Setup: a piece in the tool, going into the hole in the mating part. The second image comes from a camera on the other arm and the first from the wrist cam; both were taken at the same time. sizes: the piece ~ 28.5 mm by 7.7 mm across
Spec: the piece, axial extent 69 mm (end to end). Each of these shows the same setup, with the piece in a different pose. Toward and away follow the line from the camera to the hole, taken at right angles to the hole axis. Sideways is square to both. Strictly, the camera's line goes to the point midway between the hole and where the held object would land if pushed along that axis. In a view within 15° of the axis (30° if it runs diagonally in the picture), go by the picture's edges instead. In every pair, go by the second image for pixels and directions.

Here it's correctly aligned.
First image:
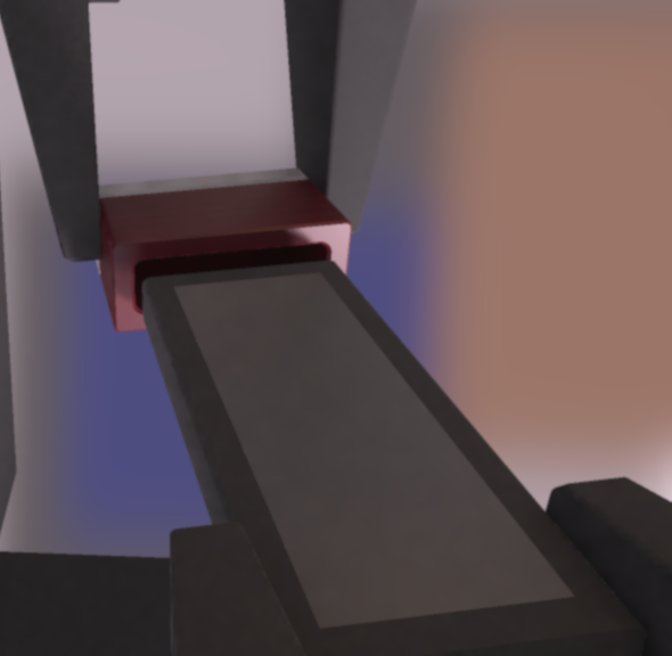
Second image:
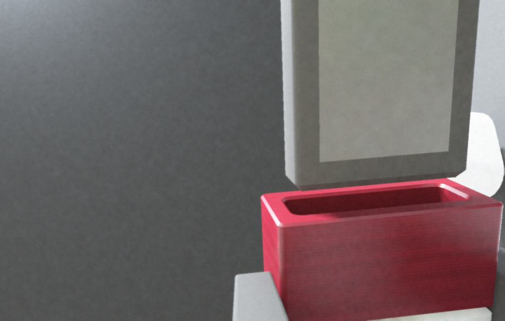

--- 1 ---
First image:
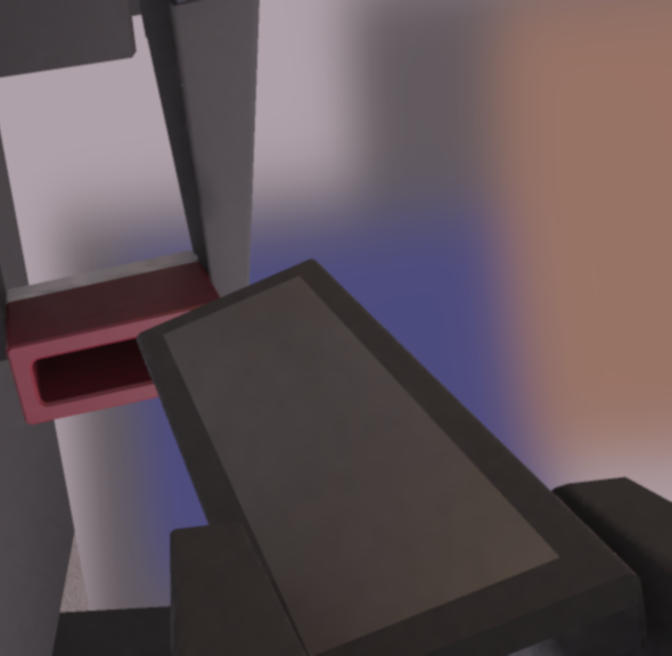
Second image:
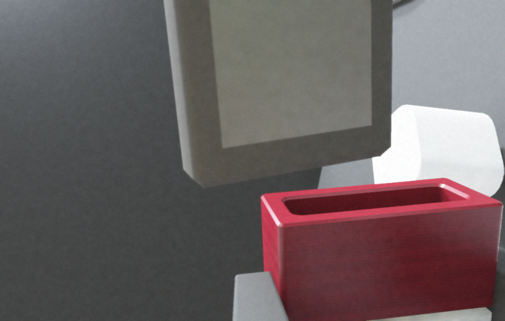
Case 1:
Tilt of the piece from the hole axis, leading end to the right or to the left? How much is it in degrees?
right, 1 deg
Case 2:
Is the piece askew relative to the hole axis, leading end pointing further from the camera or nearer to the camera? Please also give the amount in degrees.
further, 1 deg
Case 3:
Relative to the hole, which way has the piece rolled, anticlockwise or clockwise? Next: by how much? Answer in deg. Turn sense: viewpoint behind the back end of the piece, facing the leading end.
anticlockwise, 12 deg
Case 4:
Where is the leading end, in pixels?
[289, 167]
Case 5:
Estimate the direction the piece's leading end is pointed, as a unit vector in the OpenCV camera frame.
[0.09, 0.97, 0.24]

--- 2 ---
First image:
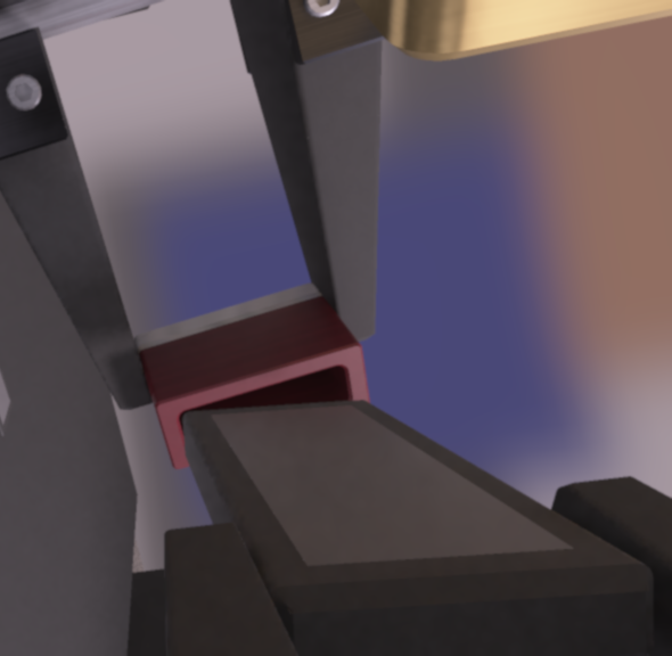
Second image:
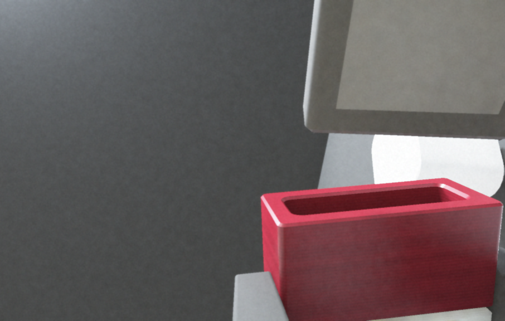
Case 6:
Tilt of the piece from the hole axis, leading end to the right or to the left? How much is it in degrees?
left, 10 deg
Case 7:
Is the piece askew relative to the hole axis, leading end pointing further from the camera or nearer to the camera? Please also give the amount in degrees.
further, 22 deg
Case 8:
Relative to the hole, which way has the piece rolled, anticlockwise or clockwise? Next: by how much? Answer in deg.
clockwise, 13 deg
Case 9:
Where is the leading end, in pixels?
[400, 127]
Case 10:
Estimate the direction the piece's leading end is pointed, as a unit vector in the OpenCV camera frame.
[0.03, 0.79, 0.61]

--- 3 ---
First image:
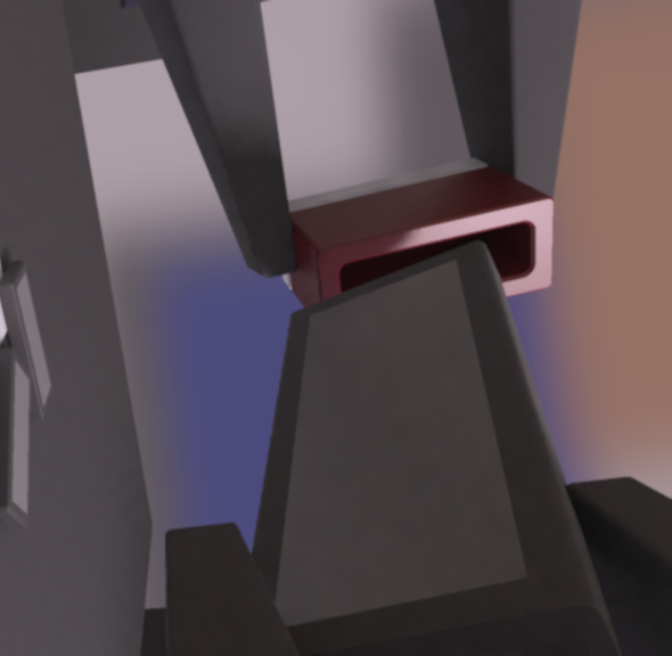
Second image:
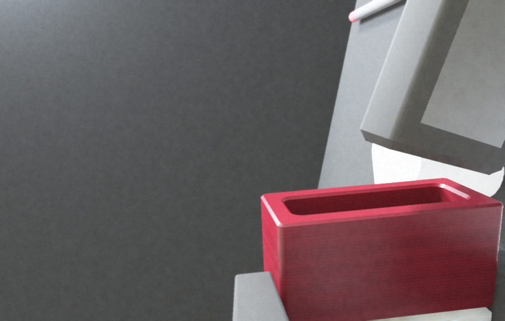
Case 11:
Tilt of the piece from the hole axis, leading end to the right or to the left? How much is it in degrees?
left, 18 deg
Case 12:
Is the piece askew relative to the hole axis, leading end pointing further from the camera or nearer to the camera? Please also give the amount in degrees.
nearer, 10 deg
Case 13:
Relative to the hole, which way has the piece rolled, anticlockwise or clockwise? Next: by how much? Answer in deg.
anticlockwise, 19 deg
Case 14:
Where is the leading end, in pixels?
[430, 158]
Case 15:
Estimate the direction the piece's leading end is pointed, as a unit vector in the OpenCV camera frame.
[-0.28, 0.94, 0.20]

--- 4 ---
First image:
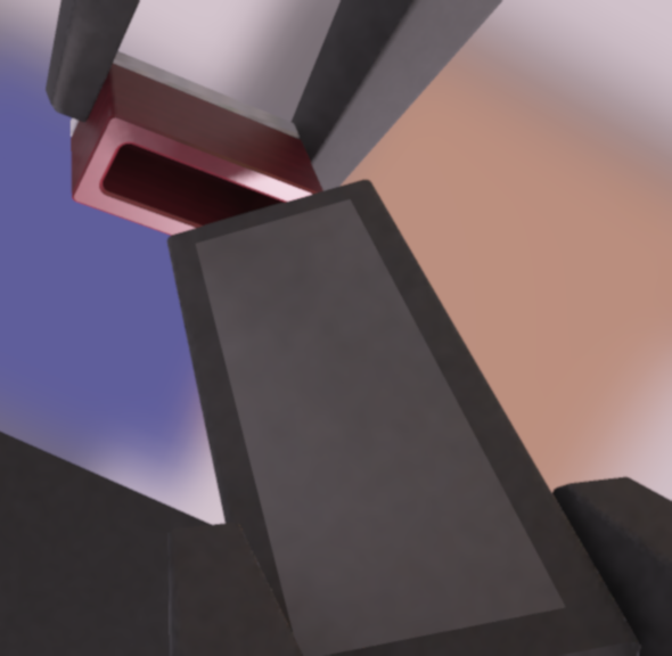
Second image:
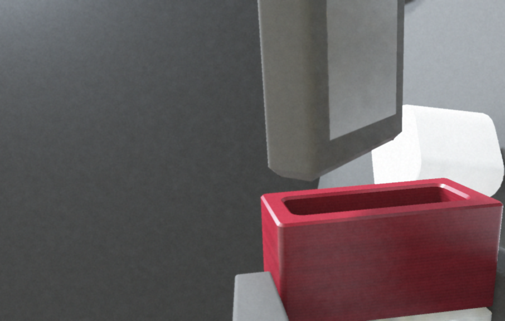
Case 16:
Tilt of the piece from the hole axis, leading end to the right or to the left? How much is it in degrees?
right, 1 deg
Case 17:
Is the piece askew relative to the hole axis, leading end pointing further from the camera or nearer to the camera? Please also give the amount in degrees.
further, 1 deg
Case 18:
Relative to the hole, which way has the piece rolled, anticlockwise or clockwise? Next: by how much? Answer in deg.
anticlockwise, 41 deg
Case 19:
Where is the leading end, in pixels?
[342, 156]
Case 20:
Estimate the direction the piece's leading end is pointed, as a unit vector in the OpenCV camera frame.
[0.09, 0.97, 0.24]

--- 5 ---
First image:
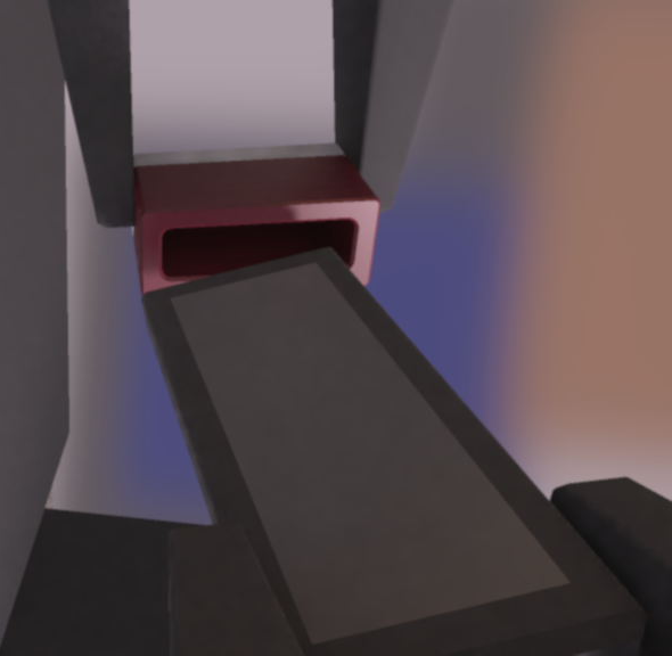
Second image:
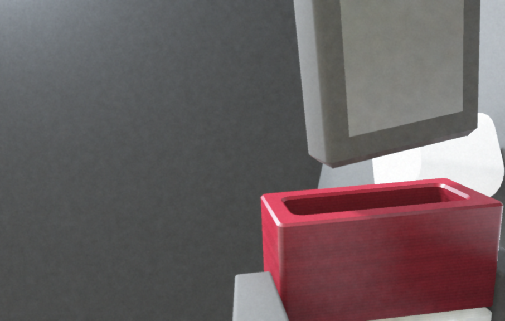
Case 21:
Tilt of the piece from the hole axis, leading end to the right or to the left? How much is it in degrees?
right, 4 deg
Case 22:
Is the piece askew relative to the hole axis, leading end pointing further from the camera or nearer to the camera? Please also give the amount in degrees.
further, 4 deg
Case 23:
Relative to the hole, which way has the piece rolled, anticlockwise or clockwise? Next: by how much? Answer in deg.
anticlockwise, 9 deg
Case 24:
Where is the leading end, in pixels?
[393, 148]
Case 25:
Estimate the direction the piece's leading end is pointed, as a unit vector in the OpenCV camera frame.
[0.15, 0.95, 0.28]
